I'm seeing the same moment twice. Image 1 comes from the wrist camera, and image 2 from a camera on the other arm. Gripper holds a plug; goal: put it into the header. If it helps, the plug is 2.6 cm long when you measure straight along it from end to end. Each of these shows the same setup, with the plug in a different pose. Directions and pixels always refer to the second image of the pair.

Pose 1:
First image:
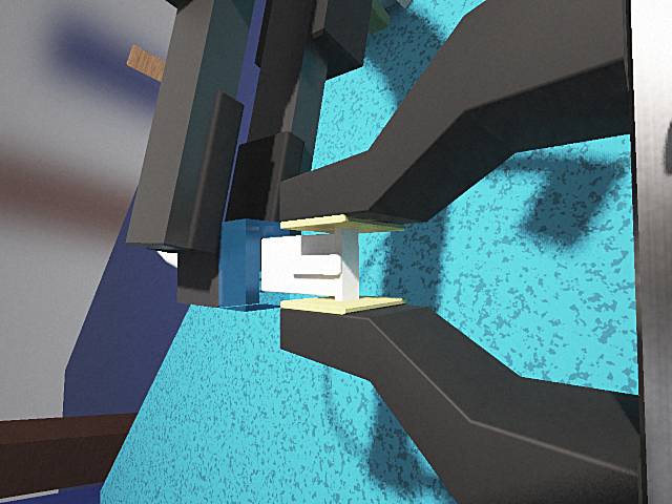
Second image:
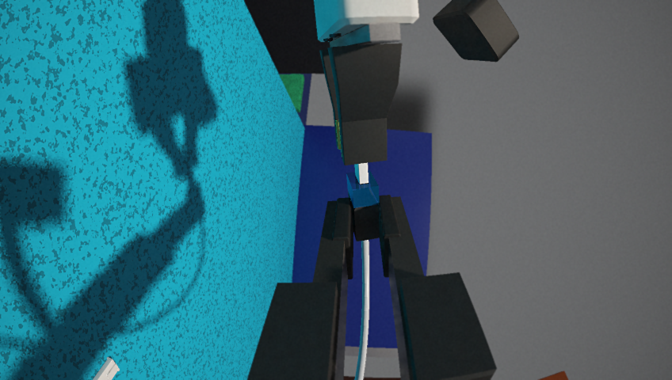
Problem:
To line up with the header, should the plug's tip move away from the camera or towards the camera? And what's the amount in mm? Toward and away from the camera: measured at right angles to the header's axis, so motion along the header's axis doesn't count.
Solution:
0.0 mm
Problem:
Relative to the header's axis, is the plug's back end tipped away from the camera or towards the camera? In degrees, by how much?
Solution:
0°
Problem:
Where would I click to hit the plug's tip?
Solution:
[361, 178]
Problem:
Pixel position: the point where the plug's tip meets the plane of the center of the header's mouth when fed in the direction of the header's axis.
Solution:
[361, 179]

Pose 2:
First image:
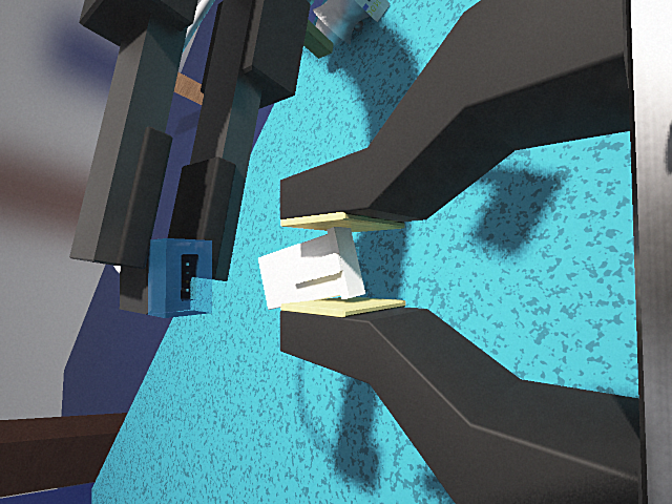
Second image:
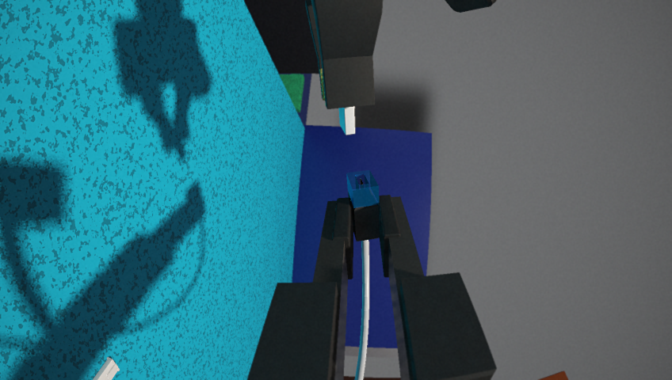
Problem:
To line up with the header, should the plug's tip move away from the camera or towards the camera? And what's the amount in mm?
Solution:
0.1 mm towards
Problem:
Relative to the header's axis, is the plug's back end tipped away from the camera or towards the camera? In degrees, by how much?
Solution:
11° towards
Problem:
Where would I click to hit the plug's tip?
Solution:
[347, 129]
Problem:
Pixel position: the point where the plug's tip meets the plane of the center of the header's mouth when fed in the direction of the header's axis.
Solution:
[351, 179]

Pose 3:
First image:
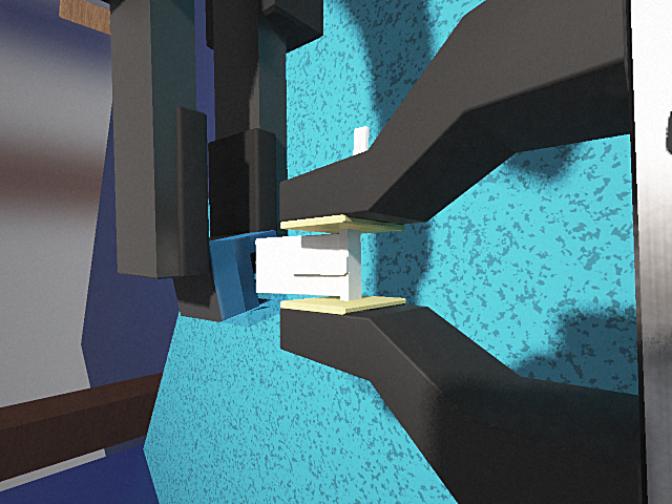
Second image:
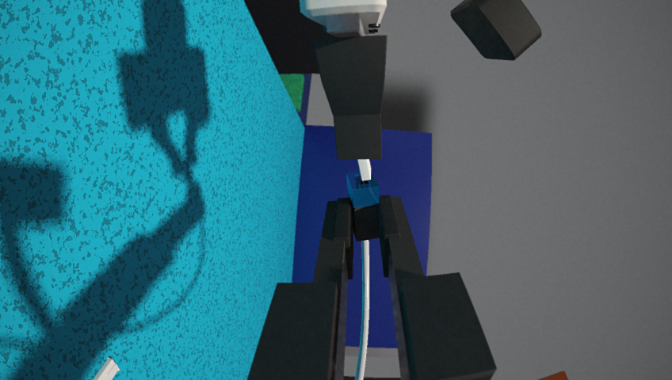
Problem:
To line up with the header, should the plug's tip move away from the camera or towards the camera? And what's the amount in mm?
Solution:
3.0 mm away
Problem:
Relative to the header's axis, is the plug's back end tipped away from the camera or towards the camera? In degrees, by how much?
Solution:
0°
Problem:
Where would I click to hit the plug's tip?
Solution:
[366, 175]
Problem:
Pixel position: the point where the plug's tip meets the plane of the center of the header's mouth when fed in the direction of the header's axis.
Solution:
[366, 181]

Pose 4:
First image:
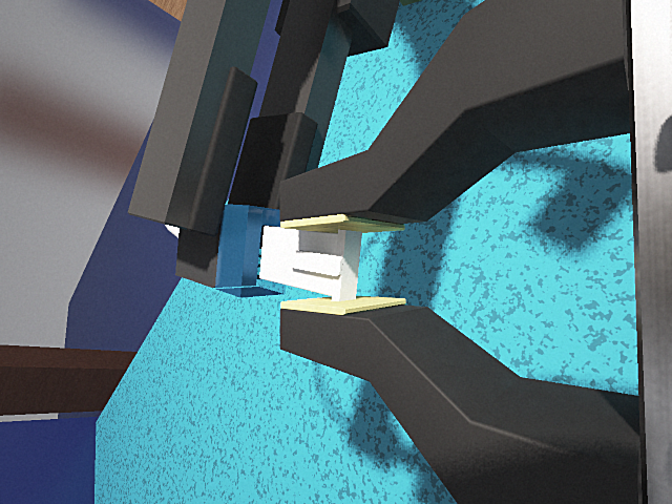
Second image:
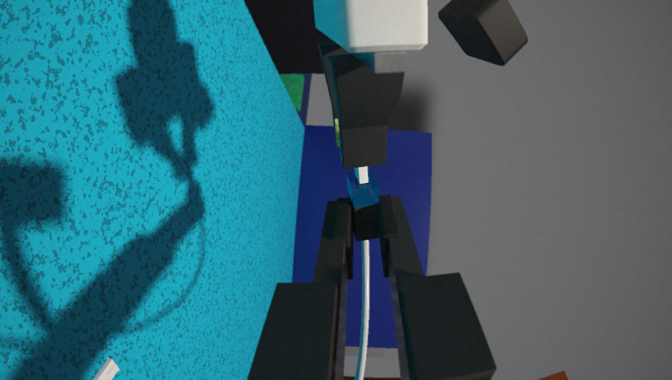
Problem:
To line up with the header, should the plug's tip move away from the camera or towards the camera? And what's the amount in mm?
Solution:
0.0 mm
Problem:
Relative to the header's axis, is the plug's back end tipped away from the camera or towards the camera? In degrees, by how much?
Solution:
1° towards
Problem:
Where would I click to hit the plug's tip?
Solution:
[361, 178]
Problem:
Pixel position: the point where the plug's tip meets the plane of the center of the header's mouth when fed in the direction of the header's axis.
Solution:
[361, 179]
